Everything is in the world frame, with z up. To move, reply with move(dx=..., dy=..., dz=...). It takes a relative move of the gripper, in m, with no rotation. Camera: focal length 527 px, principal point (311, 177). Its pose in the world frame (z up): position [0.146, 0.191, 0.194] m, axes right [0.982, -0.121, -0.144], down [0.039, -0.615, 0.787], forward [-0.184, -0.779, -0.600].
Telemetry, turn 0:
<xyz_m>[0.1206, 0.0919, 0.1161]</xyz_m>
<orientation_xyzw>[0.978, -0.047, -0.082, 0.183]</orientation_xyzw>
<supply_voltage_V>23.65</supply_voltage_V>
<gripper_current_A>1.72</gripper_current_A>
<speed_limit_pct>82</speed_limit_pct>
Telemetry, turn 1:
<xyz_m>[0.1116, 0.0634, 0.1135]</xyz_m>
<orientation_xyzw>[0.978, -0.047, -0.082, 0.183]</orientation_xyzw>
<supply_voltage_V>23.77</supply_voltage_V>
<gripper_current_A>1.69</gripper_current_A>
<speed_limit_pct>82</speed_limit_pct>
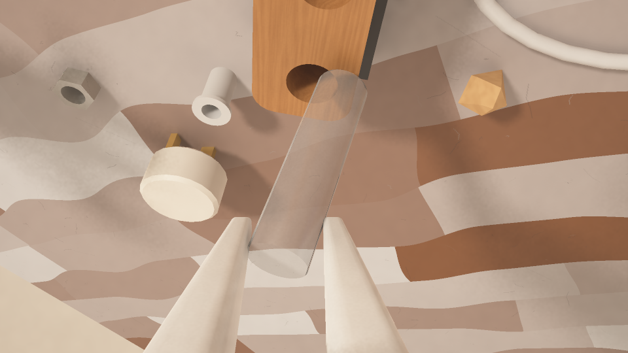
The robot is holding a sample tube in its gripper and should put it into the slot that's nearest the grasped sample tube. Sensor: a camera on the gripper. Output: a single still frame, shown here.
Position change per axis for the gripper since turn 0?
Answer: [-0.0090, -0.0285, -0.0026]
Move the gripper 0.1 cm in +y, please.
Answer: move(dx=0.0000, dy=0.0010, dz=0.0000)
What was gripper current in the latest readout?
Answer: 1.69 A
